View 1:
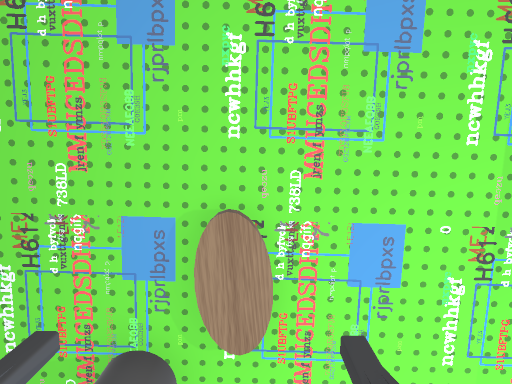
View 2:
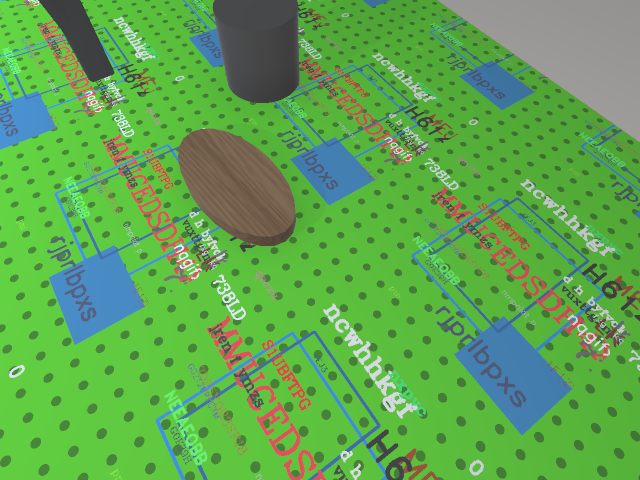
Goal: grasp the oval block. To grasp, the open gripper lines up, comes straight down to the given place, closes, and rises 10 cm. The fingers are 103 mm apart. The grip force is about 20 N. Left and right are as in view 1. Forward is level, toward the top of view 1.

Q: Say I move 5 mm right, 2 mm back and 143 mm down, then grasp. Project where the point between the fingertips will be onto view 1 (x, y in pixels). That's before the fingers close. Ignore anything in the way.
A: (237, 240)

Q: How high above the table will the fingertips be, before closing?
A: 4 mm

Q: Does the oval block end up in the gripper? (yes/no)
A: yes
